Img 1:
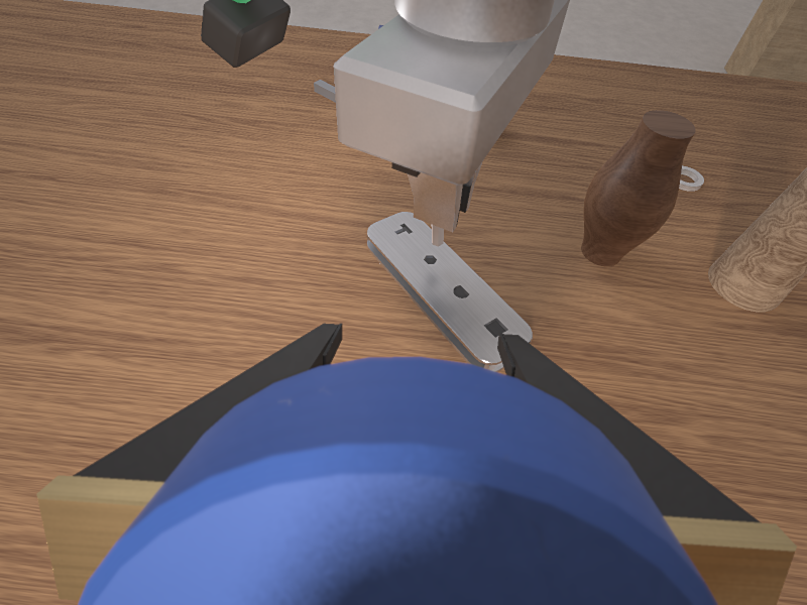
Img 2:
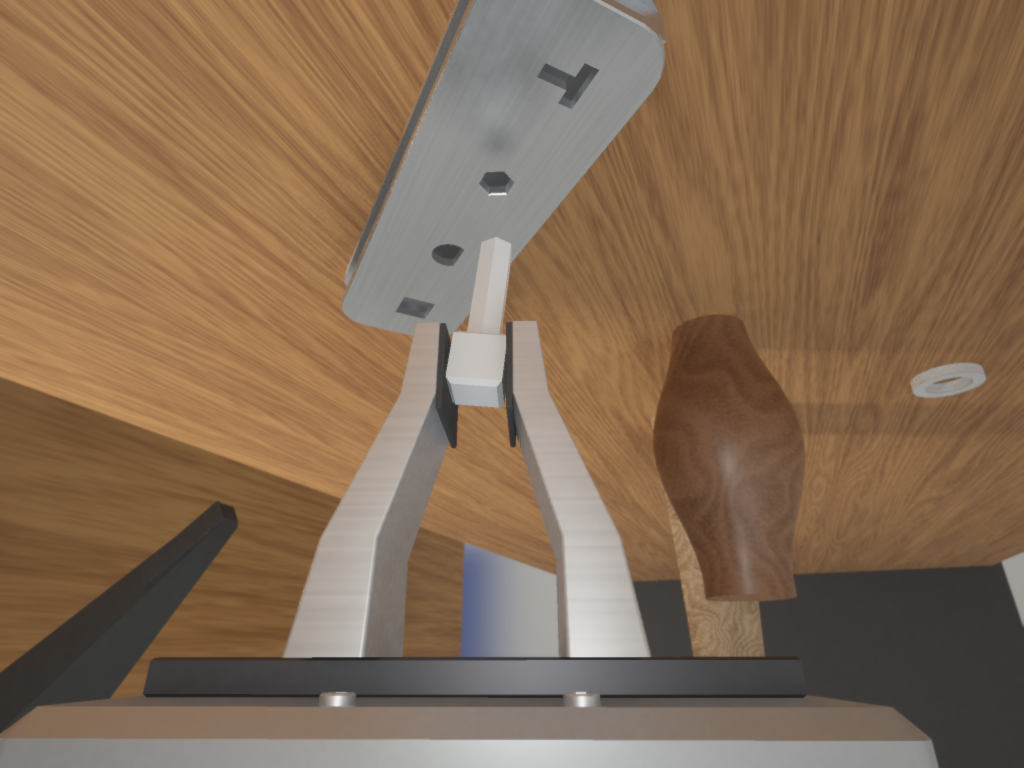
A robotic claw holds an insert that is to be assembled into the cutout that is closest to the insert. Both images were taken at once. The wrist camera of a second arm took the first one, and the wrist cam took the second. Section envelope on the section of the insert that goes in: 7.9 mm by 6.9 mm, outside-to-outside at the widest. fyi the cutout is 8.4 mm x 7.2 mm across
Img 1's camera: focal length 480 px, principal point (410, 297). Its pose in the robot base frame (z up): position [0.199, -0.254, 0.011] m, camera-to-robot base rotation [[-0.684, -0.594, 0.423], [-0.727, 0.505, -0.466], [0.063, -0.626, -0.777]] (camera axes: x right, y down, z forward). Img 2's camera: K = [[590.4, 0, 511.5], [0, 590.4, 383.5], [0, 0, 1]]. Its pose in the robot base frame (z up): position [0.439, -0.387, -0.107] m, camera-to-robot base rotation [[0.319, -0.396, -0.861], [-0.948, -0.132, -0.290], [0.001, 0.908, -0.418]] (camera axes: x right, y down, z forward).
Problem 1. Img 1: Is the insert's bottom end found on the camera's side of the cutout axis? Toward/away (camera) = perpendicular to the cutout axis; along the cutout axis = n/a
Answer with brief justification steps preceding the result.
Img 1: leading end at (437, 241), cutout at (430, 259)
Img 2: leading end at (496, 248), cutout at (496, 183)
Let g be the gap along the axis, d the offset away from img 1's camera, and s the offset to the right in img 1
s ≈ 2.8 mm
In img 1 it looks 11.3 mm out along the axis: 0.69 g + 0.72 d = 11.3
In img 2 it looks 14.4 mm out along the axis: 0.73 g - 0.26 d + 0.64 s = 14.4
Solving: g = 17.0 mm, d = -0.6 mm
So: yes
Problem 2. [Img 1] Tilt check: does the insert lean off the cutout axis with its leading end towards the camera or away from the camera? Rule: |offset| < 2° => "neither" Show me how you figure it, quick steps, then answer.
Leading end at (437, 241)
10 mm back along its center line: (437, 230)
If it were straight, that would be at (439, 229)
The difference has a component of 0.8 px towards the camera
At about 1.16 px/mm, that's 0.8 / 1.16 = 0.7 mm
Its tail end leans asin(0.7 / 10) = 4° that way, so its leading end points away from the camera
So: away
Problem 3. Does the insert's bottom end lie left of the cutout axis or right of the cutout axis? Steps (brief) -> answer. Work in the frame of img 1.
Leading end at (437, 241), cutout at (430, 259)
Gap along the axis ≈ 17.2 mm
Pushed straight in, it lands at (434, 261)
Its miss has a component of 4.4 px right
Scale that way ≈ 1.57 px/mm
Offset = 4.4 / 1.57 = 2.8 mm
So: right
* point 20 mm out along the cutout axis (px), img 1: (433, 236)
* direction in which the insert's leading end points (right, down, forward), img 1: [0.04, 0.58, 0.81]
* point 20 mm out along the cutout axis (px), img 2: (495, 250)
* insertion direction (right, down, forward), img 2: [0.00, -0.91, 0.42]
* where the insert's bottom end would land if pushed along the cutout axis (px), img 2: (497, 192)
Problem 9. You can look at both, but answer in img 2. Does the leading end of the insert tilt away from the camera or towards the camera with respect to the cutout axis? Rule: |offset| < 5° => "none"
none
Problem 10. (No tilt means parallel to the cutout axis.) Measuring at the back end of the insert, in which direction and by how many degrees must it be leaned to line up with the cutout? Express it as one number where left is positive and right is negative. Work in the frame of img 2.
-6°
